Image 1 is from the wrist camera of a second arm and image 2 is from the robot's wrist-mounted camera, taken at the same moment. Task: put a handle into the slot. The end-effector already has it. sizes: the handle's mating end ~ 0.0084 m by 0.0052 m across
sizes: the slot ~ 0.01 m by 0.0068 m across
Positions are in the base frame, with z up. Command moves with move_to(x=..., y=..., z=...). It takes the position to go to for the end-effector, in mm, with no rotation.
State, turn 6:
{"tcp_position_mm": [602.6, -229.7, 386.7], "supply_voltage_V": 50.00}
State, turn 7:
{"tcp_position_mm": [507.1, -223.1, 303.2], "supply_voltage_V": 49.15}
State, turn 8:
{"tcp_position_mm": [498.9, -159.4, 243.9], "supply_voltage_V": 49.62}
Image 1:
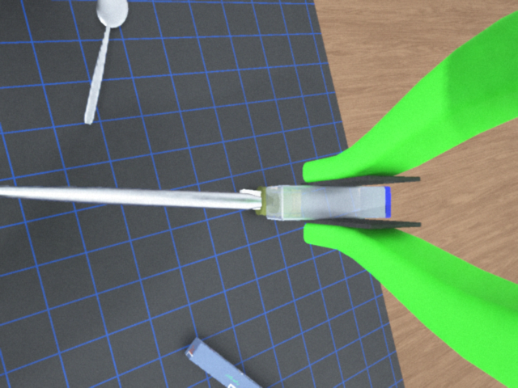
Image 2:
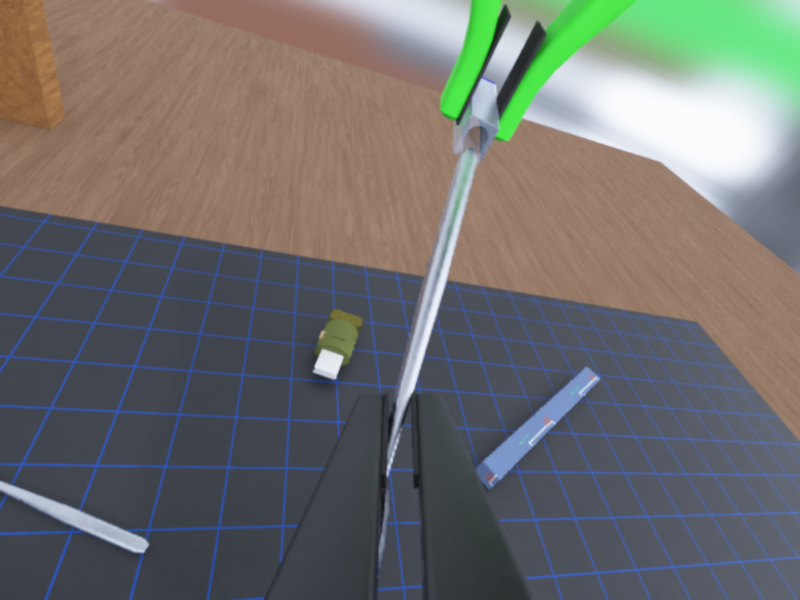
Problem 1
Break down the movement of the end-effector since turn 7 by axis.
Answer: [-8.2, 63.7, -59.3]

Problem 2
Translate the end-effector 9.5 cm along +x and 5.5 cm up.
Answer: move_to(x=593.9, y=-159.4, z=298.9)
